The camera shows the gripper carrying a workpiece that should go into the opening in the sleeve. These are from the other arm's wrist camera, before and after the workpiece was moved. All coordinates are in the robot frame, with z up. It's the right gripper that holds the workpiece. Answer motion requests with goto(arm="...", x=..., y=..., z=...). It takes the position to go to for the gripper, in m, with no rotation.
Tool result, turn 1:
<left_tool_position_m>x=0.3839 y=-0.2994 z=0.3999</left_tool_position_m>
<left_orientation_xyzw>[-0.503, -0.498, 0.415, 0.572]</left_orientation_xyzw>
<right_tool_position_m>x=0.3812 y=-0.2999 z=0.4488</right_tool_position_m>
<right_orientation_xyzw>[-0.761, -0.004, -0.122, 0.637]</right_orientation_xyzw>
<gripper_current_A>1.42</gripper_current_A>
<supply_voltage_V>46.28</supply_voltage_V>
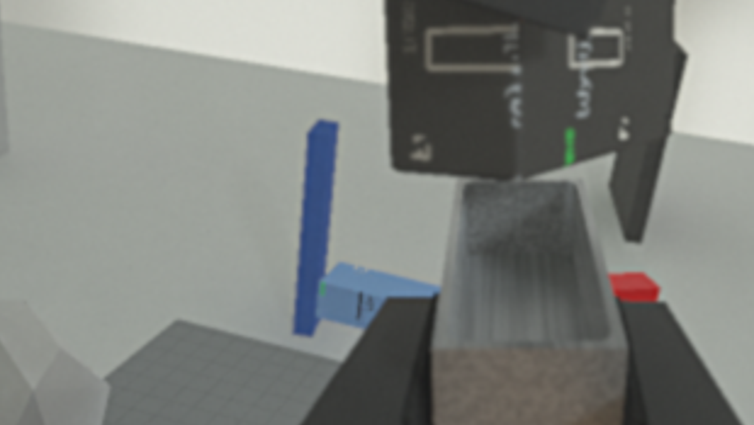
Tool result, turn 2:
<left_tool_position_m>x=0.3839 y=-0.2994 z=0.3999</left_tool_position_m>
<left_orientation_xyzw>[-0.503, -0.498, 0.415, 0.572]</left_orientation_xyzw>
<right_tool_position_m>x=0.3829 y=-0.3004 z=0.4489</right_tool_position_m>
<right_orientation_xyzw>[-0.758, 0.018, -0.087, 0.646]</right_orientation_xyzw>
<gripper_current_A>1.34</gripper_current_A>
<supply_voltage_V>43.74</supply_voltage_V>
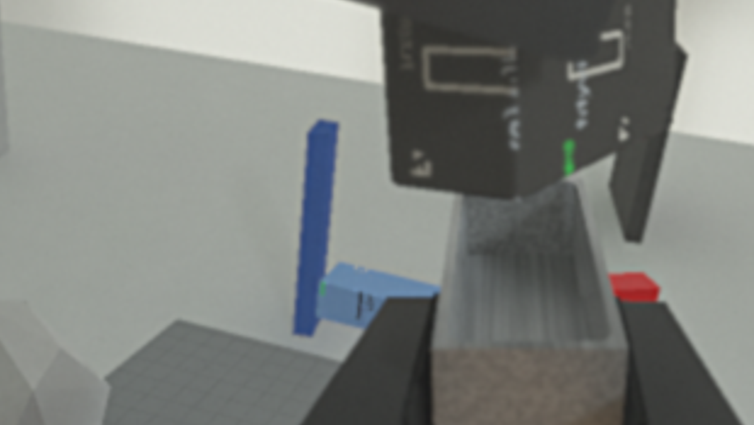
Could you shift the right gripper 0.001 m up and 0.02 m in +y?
goto(arm="right", x=0.3829, y=-0.2804, z=0.4499)
